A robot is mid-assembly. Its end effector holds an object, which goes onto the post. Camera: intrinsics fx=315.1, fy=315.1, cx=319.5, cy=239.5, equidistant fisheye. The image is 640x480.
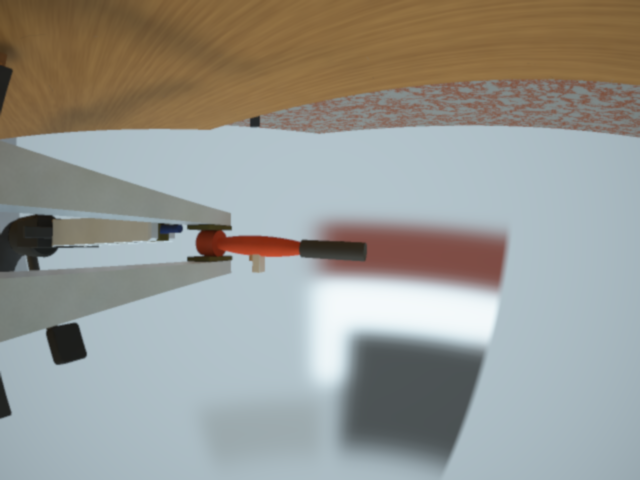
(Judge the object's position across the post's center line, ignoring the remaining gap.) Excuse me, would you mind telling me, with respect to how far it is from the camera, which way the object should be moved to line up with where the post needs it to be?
Farther from the camera
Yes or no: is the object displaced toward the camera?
Yes
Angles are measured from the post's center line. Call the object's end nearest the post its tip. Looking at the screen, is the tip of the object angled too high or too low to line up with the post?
Too high
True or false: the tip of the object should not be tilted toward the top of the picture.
True
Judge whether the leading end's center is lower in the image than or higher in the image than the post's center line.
Lower
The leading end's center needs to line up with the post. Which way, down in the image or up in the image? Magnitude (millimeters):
8 mm up
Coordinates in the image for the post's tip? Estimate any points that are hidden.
[180, 228]
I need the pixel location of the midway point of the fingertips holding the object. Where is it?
[221, 243]
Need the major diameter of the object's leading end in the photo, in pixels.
25
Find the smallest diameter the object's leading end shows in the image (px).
16
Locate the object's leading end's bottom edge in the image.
[203, 255]
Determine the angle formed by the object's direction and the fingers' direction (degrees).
89
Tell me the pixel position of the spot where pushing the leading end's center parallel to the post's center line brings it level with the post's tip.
[173, 242]
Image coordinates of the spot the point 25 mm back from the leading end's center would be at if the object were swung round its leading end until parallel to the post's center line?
[243, 242]
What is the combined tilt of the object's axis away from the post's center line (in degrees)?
3
